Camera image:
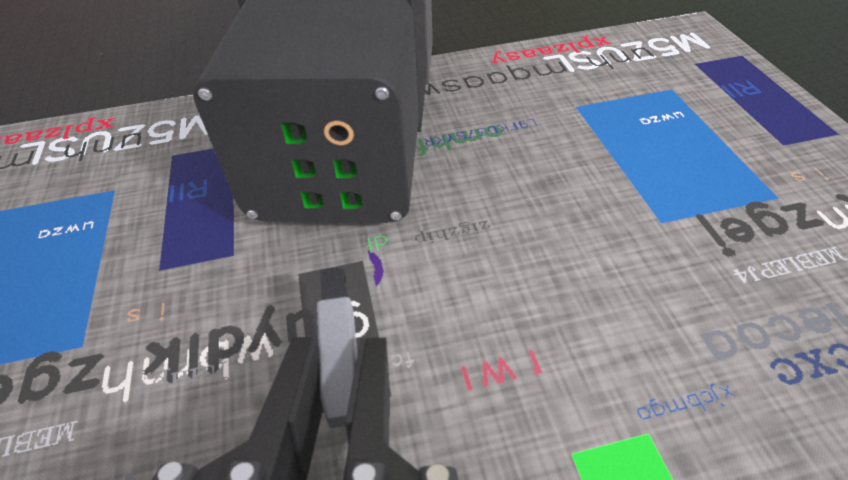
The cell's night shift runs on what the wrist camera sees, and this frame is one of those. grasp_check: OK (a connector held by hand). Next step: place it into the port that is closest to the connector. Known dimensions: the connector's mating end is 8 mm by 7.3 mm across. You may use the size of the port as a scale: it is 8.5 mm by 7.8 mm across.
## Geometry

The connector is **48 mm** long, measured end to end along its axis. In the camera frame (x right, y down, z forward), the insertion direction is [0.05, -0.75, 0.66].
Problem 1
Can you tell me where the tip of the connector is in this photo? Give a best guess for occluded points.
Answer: (333, 274)

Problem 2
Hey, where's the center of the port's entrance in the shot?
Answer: (351, 200)

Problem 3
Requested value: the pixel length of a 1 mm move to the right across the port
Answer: 2.7

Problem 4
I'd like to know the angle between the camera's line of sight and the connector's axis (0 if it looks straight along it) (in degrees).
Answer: 55.4 deg

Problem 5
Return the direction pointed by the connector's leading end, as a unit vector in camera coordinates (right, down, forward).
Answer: [-0.15, -0.78, 0.60]

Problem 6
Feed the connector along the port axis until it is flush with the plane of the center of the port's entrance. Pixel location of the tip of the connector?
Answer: (350, 191)

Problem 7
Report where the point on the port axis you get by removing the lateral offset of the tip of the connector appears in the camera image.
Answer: (335, 283)

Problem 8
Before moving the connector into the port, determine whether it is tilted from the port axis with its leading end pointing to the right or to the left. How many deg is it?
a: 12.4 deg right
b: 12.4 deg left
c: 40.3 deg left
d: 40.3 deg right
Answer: b

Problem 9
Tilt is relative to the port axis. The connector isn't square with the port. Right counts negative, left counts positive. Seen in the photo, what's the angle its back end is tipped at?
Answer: -12.4°

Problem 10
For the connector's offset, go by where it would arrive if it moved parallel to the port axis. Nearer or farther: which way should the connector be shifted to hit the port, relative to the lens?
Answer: Farther

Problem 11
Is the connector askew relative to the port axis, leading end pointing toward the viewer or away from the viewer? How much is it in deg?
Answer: Toward, 1.2 deg

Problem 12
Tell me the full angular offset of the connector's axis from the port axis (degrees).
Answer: 12.5 deg
